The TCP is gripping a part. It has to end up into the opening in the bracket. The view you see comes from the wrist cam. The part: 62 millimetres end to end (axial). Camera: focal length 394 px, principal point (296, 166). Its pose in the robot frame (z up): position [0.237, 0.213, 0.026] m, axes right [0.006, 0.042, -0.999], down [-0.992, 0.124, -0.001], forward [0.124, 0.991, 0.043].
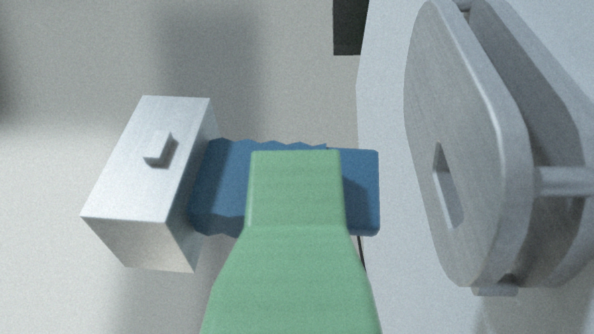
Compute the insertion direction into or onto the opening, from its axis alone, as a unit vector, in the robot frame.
[0.00, 0.00, -1.00]
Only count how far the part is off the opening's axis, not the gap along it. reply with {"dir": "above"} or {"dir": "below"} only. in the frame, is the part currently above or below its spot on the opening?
{"dir": "below"}
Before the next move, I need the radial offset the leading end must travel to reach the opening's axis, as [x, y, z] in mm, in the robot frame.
[1.9, -2.7, 0.0]
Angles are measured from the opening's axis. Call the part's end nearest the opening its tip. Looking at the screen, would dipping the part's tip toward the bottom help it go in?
No
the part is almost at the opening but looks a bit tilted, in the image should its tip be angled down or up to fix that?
its tip should be angled up.
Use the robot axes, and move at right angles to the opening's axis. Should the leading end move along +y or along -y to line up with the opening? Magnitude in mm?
2.7 mm -y
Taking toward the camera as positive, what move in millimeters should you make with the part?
2.6 mm
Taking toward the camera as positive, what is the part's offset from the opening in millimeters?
-2.6 mm
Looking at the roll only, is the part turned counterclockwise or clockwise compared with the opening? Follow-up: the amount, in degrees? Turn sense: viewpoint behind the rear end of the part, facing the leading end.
6 deg clockwise
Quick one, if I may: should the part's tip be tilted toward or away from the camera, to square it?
Away
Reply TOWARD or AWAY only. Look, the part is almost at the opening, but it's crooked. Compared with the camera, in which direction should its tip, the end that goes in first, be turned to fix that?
AWAY
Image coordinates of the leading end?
(377, 195)
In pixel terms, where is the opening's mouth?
(445, 187)
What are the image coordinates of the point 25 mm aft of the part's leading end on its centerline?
(275, 189)
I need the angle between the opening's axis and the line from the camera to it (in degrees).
72
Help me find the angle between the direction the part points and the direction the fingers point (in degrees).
96
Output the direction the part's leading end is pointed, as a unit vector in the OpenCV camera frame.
[0.99, 0.06, -0.10]
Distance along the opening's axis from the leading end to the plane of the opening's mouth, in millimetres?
15.3 mm
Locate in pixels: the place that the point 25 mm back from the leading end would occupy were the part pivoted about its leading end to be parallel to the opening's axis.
(274, 195)
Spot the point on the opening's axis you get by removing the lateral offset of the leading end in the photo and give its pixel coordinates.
(379, 187)
